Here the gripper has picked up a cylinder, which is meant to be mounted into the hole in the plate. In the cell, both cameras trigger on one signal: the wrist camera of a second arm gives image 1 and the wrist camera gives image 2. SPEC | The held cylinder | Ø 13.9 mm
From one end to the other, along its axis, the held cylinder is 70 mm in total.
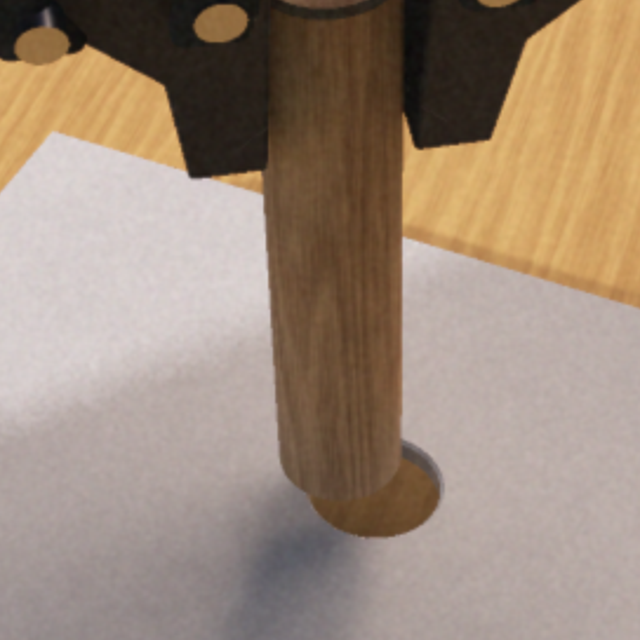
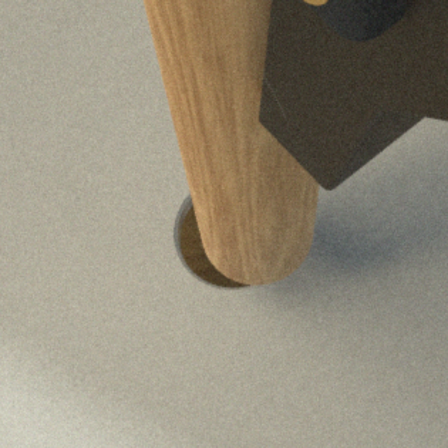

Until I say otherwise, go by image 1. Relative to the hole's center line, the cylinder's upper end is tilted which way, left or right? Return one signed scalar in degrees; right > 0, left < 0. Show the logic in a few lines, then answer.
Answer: Lower end at (340, 456)
50 mm back along its center line: (330, 132)
If it were straight, that would be at (352, 112)
The difference has a component of 20.2 px left
At about 10.32 px/mm, that's 20.2 / 10.32 = 2.0 mm
Its upper end leans asin(2.0 / 50) = 2° that way, so its lower end points right
Answer: -2
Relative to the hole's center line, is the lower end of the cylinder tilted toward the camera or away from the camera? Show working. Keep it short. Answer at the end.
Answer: If it were straight, the cylinder would be seen about 42° from end-on
It's seen about 39° from end-on
Its upper end leans 42 - 39 = 3° toward the camera, so its lower end points away from the camera
Answer: Away
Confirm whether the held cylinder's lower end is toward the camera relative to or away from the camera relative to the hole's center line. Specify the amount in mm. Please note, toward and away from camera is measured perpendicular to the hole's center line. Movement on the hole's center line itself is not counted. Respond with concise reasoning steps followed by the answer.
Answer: Image 1: lower end at (340, 456), hole at (374, 485)
Image 2: lower end at (257, 232), hole at (234, 230)
Let g be the gap along the axis, d the offset away from image 1's camera, and s the offset to the right in image 1
s ≈ -4.0 mm
In image 1 it looks 3.0 mm out along the axis: 0.66 g + 0.75 d + 0.01 s = 3.0
In image 2 it looks 2.6 mm across the axis (right is positive): -0.99 d - 0.14 s = 2.6
Solving: g = 6.9 mm, d = -2.1 mm
Answer: Toward, 2.1 mm
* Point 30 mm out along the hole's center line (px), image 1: (383, 299)
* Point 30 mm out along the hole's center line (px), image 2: (201, 140)
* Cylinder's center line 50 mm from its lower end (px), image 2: (245, 31)
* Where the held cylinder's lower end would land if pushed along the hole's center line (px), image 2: (262, 249)
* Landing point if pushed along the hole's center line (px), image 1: (338, 496)
